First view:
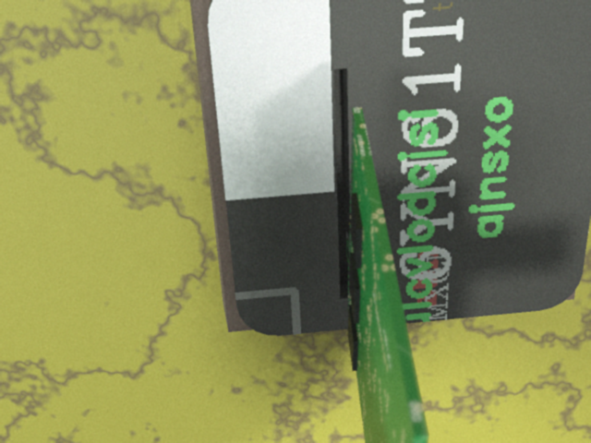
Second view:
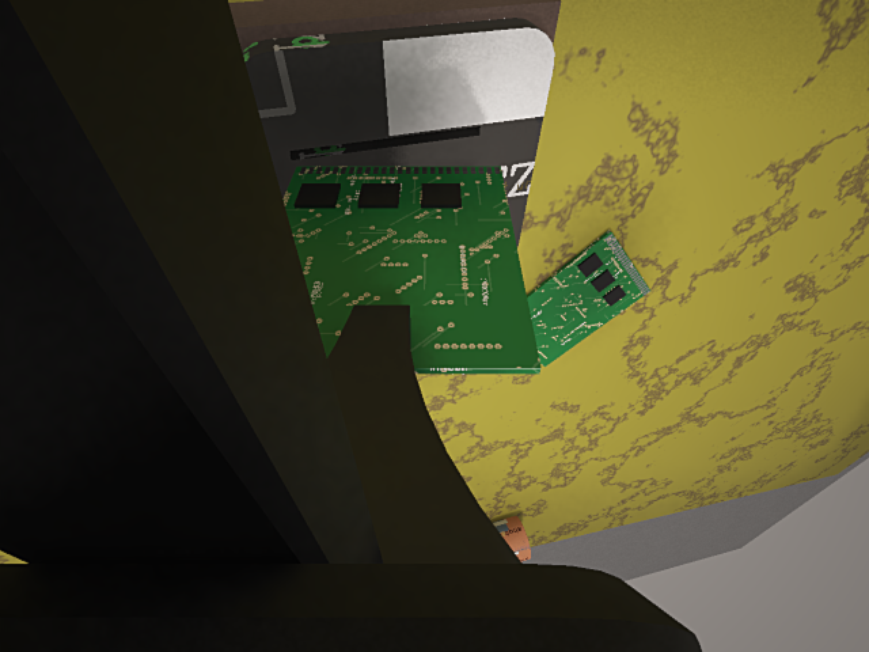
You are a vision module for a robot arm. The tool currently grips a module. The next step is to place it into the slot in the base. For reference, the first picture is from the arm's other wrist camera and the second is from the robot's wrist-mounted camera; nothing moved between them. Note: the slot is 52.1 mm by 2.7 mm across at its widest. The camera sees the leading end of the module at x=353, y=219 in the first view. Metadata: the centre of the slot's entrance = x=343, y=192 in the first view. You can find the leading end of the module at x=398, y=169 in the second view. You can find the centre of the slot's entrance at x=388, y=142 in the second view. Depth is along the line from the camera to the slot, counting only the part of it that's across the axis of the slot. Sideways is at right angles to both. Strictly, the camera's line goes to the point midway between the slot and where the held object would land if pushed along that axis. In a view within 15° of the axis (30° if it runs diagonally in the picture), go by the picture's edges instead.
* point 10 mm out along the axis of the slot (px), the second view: x=396, y=162
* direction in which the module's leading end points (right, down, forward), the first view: [-0.04, -0.66, 0.75]
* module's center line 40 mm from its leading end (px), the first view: x=381, y=393
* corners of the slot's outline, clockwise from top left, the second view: x=288, y=151, x=480, y=126, x=479, y=135, x=291, y=160
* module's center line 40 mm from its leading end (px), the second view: x=387, y=272
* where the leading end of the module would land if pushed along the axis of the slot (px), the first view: x=343, y=192
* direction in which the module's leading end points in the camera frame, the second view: [0.00, -0.73, 0.68]
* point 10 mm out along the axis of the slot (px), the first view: x=351, y=212
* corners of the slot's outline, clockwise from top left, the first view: x=333, y=69, x=347, y=68, x=351, y=297, x=339, y=298
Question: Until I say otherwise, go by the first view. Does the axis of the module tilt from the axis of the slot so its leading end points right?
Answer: yes
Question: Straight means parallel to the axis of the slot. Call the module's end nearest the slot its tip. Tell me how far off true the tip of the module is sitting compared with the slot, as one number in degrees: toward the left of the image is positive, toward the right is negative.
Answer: -8°
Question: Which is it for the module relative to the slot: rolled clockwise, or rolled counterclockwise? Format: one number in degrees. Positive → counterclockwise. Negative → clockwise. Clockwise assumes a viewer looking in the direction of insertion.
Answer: 0
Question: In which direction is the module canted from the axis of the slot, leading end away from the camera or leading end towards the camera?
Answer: towards
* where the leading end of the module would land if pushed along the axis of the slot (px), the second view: x=388, y=142
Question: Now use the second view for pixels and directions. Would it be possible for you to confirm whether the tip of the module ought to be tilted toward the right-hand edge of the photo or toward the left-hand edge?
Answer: It ought to be tilted toward the left-hand edge.
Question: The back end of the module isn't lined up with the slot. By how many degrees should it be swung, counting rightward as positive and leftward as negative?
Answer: +14°
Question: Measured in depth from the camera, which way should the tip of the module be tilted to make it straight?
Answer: Toward the camera
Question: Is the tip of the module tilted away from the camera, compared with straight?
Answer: Yes
